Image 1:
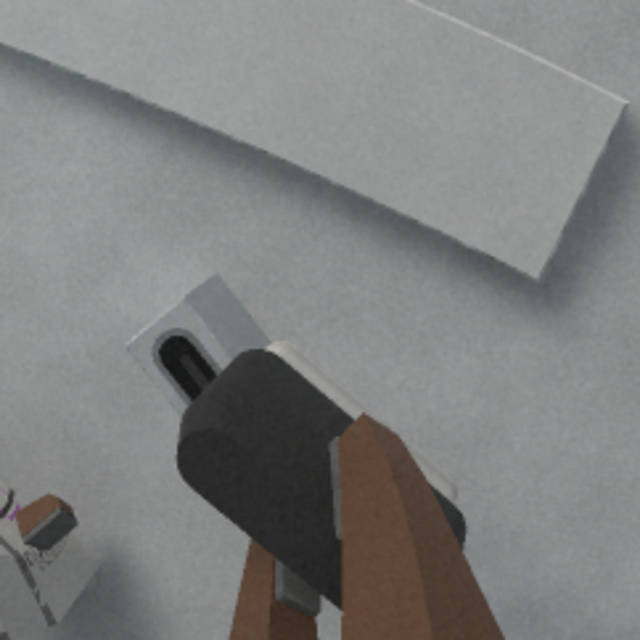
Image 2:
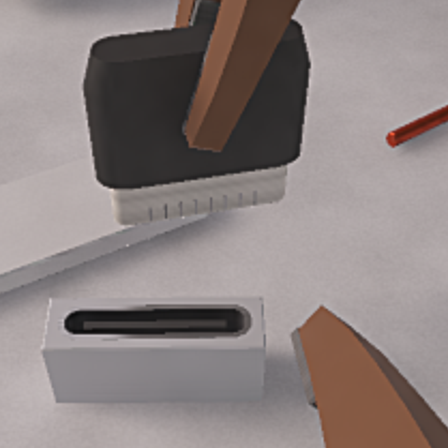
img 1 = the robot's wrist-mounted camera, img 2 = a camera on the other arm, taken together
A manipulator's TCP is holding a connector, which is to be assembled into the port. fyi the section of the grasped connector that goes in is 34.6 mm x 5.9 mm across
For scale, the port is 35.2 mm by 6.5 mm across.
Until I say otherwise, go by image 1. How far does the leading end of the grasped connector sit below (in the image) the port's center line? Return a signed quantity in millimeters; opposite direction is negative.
-6.1
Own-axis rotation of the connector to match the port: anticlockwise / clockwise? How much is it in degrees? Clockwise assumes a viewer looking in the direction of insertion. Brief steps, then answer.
Across its leading end, its midline runs from x=268, y=348 to x=450, y=503
Matched to the port, that would run from x=286, y=331 to x=431, y=518
So it's rolled about 13° anticlockwise
Answer: Clockwise, 13 deg
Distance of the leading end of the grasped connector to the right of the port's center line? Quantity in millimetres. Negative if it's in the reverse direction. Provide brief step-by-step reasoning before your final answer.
Leading end at x=360, y=426, port at x=234, y=426
Gap along the axis ≈ 10.8 mm
Pushed straight in, it lands at x=373, y=400
Its miss has a component of 139.4 px to the right
Scale that way ≈ 6.29 px/mm
Offset = 139.4 / 6.29 = 22.2 mm
Answer: 22.2
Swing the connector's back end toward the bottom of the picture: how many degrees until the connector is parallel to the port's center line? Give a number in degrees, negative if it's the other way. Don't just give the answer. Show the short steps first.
Leading end at x=360, y=426
30 mm back along its center line: x=314, y=526
If it were straight, that would be at x=314, y=524
The difference has a component of 1.9 px toward the bottom of the picture
At about 7.81 px/mm, that's 1.9 / 7.81 = 0.2 mm
Its back end leans asin(0.2 / 30) = 0° that way
Answer: 0
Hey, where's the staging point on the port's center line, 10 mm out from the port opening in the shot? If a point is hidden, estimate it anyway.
x=215, y=450
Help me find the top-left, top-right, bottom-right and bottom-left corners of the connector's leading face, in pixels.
x=280, y=333, x=464, y=490, x=437, y=516, x=256, y=363
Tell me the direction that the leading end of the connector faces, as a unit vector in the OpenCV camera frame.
[0.22, -0.37, 0.90]
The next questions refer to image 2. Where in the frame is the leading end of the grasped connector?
x=200, y=205
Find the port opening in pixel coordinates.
x=154, y=321
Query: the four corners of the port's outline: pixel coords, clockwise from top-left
x=66, y=310, x=244, y=308, x=245, y=333, x=63, y=335
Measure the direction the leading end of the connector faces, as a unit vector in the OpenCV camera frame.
[0.00, 0.59, 0.81]
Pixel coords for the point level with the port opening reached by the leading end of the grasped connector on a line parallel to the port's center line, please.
x=200, y=246
